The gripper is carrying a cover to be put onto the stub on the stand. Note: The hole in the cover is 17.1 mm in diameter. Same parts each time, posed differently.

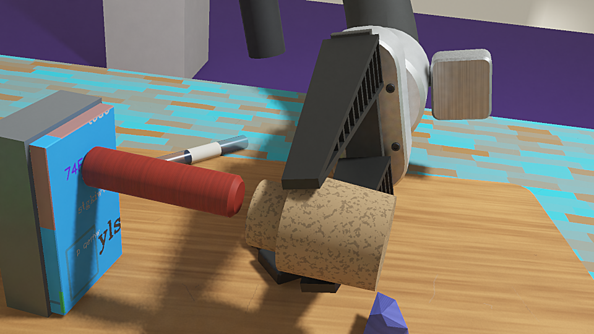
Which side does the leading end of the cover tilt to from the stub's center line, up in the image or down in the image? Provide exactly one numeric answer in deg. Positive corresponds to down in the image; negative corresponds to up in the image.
-1.3
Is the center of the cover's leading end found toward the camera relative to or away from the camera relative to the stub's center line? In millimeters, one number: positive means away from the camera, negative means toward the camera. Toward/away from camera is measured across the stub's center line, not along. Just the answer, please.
+5.0
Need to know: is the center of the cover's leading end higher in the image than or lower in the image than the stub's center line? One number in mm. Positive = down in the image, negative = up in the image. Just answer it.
+4.1

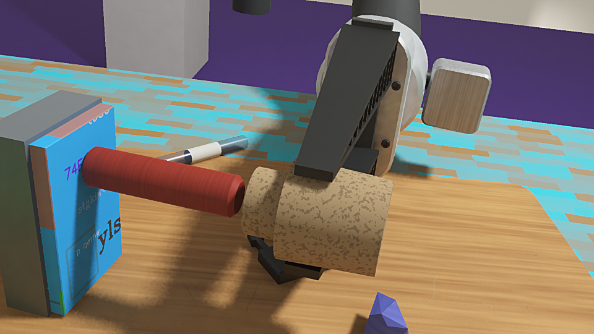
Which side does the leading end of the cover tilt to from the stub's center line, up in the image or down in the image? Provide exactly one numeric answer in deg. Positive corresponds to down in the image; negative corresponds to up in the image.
0.0
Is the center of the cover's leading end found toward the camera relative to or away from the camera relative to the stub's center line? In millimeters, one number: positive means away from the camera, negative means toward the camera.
0.0
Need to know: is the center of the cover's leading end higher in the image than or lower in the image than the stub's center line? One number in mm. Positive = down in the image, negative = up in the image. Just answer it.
0.0

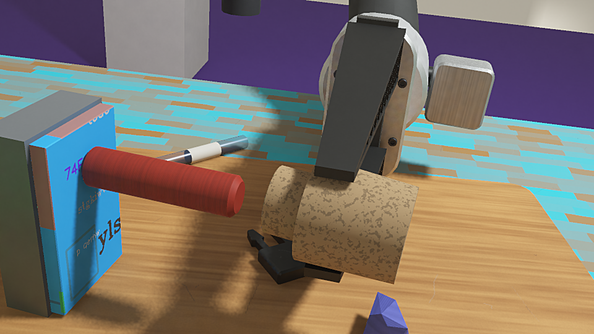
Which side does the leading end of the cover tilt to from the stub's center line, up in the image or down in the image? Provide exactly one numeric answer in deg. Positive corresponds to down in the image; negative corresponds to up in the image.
-3.2
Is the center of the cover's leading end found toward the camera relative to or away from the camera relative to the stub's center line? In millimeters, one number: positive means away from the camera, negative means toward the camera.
-1.3
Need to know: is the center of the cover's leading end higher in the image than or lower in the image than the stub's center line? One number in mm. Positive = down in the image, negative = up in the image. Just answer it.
-2.1
